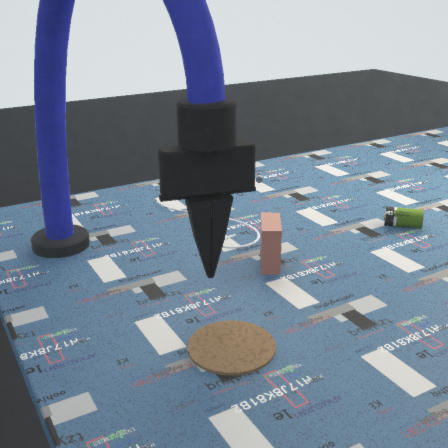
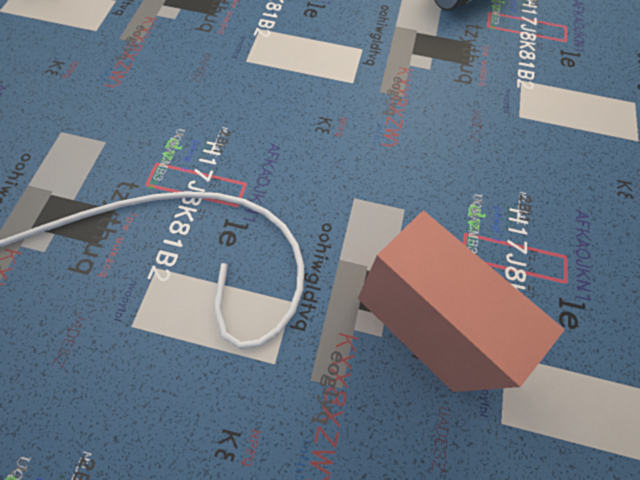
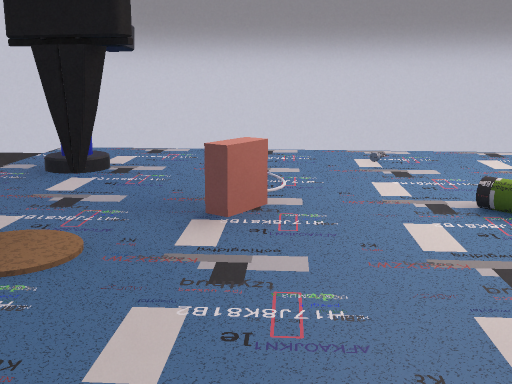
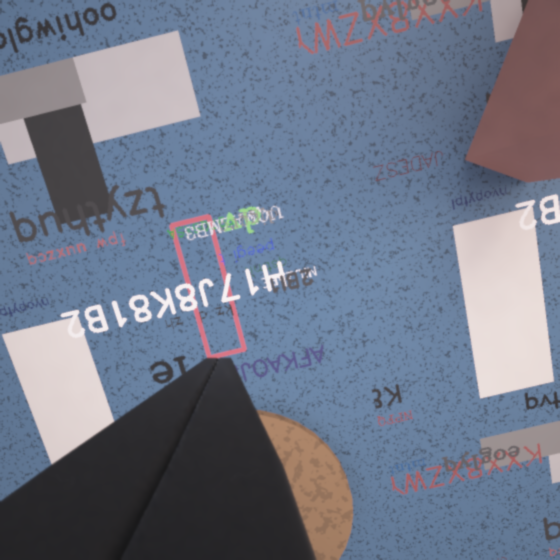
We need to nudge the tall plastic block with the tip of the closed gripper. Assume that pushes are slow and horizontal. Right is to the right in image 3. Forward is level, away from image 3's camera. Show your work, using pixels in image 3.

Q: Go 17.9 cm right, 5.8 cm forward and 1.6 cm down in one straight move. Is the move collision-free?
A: Path of the gripper's tip: (77, 172) to (275, 178)
Height above the table: 4.7 cm to 3.1 cm
After 10.6 cm, a finger hits the tall plastic block at (207, 143).
Answer: No.
